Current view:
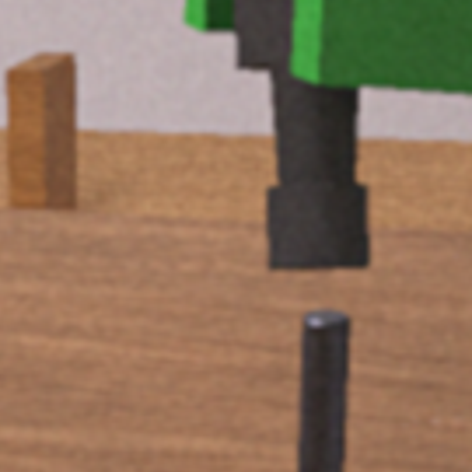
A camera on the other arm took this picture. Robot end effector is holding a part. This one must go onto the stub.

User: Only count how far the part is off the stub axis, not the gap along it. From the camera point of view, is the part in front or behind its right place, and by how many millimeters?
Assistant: In front, 8 mm
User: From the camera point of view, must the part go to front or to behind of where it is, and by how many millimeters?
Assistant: To behind, 8 mm
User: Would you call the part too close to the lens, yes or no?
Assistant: Yes
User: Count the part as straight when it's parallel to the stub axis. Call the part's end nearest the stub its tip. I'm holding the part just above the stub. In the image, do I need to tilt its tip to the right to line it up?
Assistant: No
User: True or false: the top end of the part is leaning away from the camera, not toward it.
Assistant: True
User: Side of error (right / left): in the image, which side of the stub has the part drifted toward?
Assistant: Left
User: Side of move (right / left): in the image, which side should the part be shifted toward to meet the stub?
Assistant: Right
